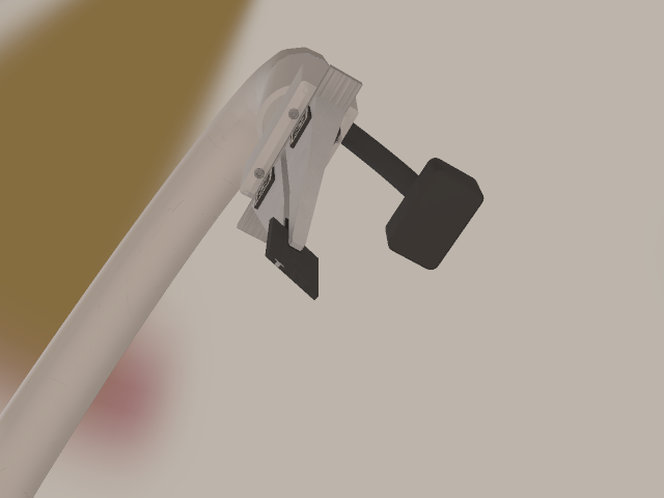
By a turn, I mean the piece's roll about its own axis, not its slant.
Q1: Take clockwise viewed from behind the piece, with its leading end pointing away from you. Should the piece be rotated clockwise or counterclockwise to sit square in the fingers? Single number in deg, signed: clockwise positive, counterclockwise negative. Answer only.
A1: 16
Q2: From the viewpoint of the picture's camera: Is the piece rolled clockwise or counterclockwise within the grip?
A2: clockwise
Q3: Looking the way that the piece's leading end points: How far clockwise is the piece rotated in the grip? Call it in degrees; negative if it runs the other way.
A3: -16
